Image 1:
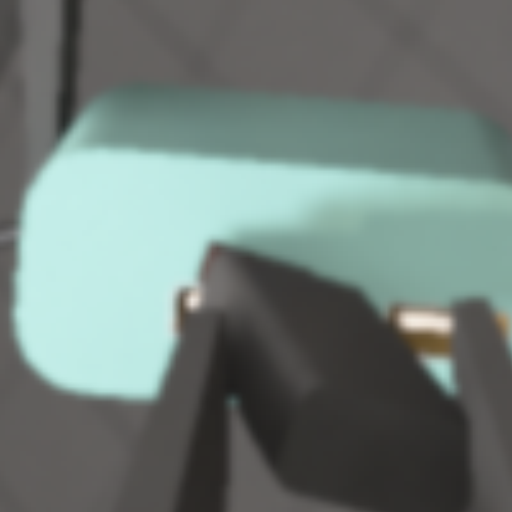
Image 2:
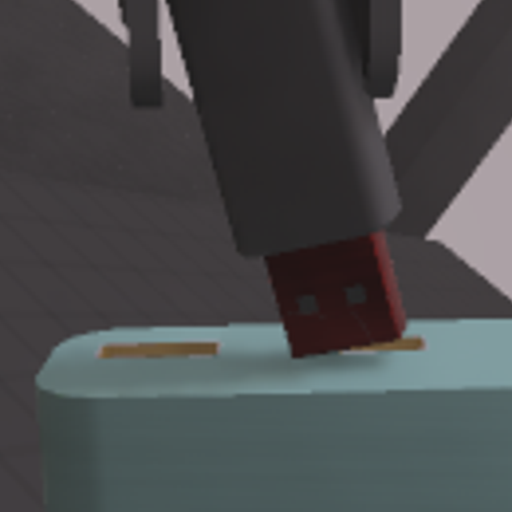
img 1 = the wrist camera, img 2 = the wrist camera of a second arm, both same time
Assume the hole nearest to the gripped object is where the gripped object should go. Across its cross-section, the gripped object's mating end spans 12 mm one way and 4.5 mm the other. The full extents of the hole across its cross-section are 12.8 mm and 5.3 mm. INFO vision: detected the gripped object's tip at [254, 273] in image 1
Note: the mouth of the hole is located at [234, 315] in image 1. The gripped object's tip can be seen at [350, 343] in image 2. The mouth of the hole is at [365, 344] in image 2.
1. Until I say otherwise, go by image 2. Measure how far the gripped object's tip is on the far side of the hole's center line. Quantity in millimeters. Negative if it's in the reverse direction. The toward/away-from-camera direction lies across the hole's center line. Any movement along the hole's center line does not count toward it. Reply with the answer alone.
-5.2

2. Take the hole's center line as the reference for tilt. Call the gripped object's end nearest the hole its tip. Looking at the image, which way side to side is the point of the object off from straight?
Right

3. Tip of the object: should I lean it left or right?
Left.

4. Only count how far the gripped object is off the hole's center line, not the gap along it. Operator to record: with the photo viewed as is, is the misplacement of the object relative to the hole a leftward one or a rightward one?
Leftward

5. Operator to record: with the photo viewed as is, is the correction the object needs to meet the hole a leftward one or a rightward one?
Rightward

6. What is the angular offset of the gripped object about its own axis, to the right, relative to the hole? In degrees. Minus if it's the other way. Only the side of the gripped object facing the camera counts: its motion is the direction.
-15

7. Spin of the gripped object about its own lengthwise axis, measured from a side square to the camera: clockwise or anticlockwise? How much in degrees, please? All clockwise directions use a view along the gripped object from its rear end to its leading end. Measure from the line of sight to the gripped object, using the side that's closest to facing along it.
clockwise, 18°

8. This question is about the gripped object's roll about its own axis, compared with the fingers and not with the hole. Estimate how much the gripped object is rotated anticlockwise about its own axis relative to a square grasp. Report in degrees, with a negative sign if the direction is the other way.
-23

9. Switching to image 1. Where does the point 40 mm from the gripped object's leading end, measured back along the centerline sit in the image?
[352, 414]

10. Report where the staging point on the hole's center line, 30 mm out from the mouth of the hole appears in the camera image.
[218, 419]

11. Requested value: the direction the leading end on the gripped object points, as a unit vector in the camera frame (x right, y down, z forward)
[-0.23, -0.08, 0.97]

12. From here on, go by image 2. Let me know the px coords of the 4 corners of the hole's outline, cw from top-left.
[306, 339], [421, 336], [426, 349], [307, 352]

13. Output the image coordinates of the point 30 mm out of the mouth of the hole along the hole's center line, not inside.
[360, 67]

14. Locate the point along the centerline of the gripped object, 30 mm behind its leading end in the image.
[275, 65]

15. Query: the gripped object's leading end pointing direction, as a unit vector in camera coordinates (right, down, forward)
[0.26, 0.94, 0.22]

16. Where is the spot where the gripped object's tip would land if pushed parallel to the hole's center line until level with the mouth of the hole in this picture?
[350, 358]

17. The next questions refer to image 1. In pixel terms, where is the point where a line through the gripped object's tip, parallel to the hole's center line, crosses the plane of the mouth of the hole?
[255, 269]
